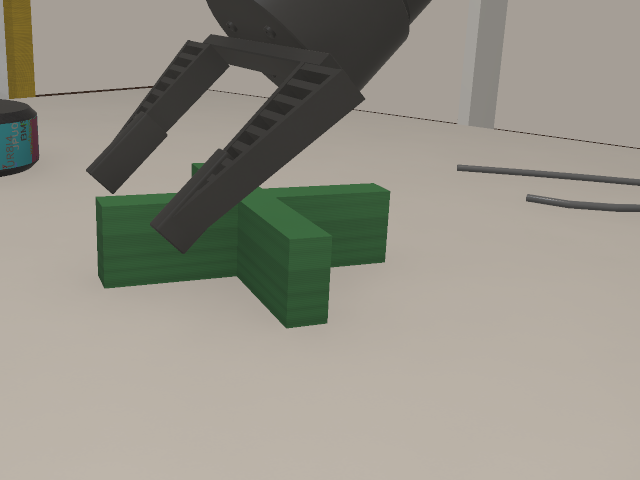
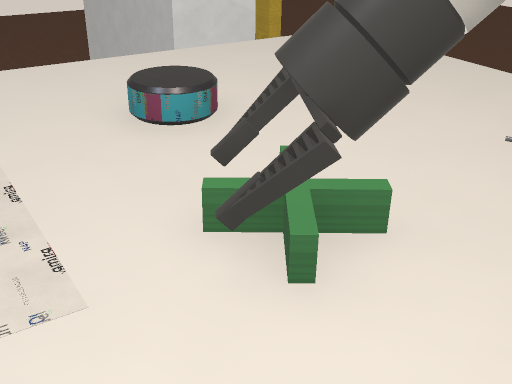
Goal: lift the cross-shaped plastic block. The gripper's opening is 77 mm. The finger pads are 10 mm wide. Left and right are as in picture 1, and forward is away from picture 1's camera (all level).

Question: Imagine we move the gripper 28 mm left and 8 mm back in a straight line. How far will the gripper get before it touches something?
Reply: All the way
